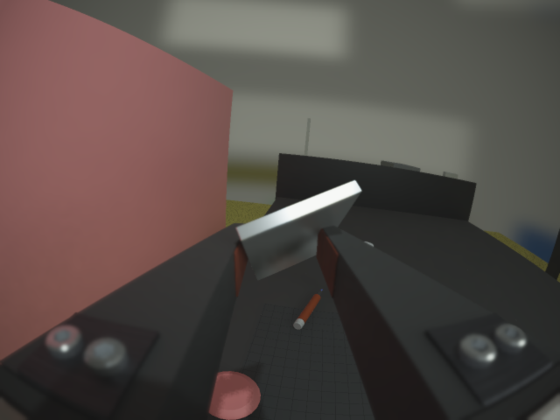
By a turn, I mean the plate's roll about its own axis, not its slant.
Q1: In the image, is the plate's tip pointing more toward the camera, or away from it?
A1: Away
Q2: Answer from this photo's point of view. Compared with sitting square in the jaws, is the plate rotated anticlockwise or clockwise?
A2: Anticlockwise
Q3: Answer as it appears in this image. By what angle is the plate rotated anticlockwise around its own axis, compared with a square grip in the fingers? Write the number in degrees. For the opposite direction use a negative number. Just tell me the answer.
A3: 25
